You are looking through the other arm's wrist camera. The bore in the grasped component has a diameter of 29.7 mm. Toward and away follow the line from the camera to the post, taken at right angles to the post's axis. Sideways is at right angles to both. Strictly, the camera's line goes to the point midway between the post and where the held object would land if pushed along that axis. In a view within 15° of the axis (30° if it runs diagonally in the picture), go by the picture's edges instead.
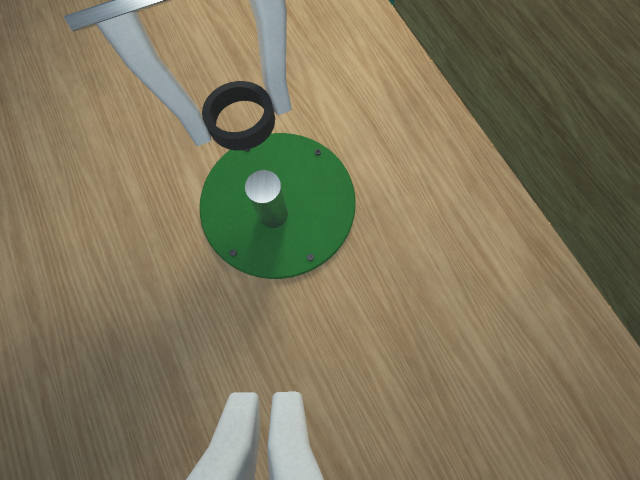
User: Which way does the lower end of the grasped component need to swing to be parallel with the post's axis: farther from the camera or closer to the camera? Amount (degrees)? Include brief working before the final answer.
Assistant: If it were straight, the grasped component would be seen about 36° from end-on
It's seen about 40° from end-on
Its tail end leans 40 - 36 = 4° farther from the camera, so its lower end points closer to the camera
Answer: farther, 4°
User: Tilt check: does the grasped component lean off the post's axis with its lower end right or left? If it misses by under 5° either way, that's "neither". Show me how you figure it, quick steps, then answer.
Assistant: Lower end at [242, 122]
10 mm back along its center line: [237, 110]
If it were straight, that would be at [238, 111]
The difference has a component of 0.2 px left
At about 1.85 px/mm, that's 0.2 / 1.85 = 0.1 mm
Its tail end leans asin(0.1 / 10) = 1° that way, so its lower end points right
Answer: neither
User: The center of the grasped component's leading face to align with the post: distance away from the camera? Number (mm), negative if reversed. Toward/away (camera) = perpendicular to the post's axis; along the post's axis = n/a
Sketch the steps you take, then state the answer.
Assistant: Lower end at [242, 122], post at [262, 186]
Gap along the axis ≈ 9.4 mm
Pushed straight on, it lands at [245, 131]
Its miss has a component of 57.6 px farther from the camera
Scale that way ≈ 1.54 px/mm
Offset = 57.6 / 1.54 = 37.4 mm
Answer: -37.4
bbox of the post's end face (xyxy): [245, 170, 280, 202]
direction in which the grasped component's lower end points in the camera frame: [0.04, 0.34, 0.94]
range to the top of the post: 21.0 cm
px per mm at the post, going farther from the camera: 1.6
